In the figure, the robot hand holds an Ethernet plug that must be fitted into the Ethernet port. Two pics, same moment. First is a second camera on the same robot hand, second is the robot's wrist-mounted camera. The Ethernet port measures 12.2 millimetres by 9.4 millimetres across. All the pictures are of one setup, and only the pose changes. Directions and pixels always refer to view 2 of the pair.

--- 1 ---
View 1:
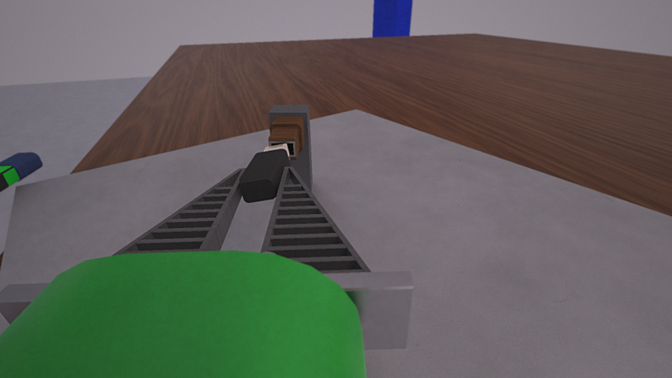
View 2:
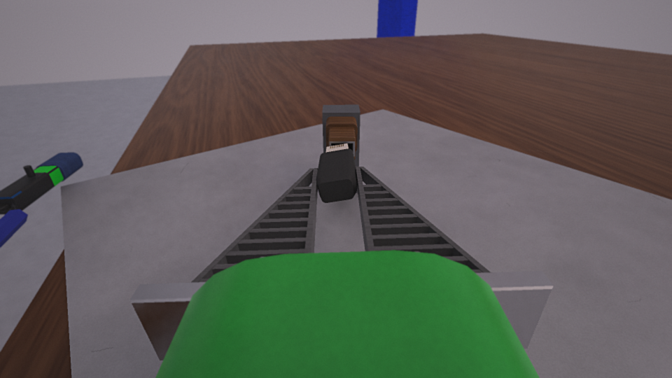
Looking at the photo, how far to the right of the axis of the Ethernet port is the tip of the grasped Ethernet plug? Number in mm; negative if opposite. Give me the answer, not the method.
-2.3
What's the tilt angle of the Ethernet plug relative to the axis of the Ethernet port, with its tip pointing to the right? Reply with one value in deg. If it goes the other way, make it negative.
1

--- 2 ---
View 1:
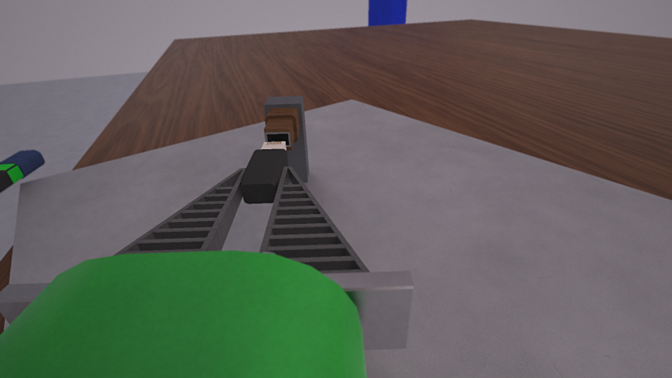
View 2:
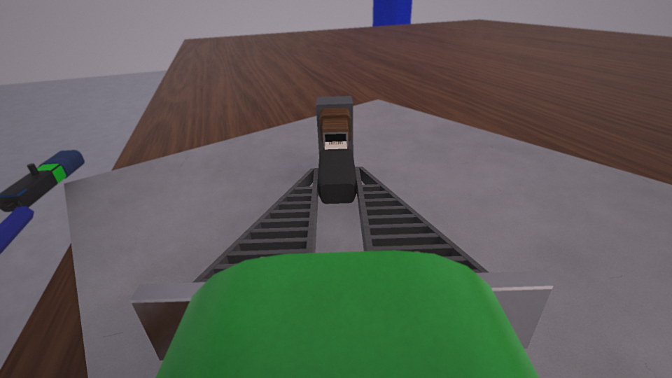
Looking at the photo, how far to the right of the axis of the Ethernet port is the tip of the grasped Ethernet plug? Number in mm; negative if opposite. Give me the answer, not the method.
0.0
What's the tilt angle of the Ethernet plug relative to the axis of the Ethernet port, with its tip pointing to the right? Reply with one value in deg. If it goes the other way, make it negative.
0

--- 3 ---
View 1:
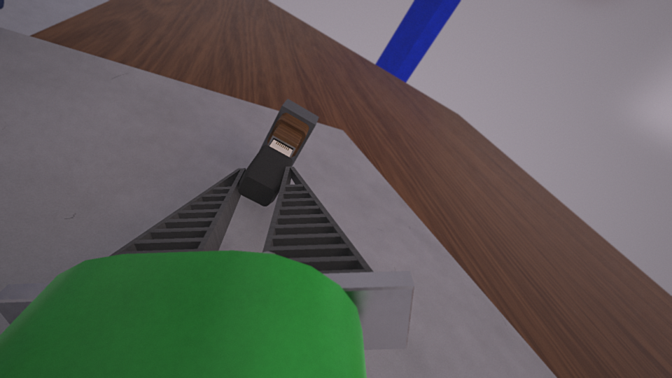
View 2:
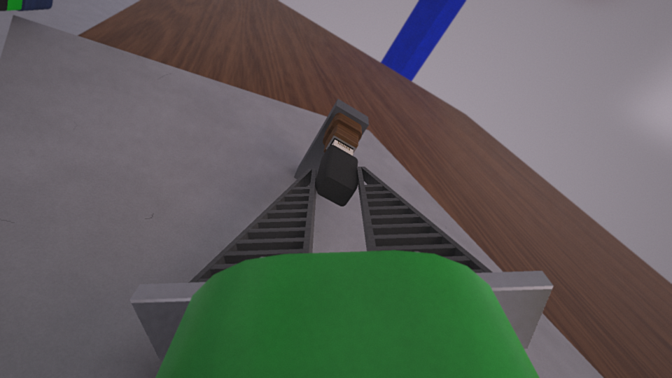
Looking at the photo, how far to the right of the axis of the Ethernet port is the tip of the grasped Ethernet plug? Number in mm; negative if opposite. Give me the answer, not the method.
0.2
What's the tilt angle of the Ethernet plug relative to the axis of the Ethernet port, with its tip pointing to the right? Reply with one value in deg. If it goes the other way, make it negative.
0
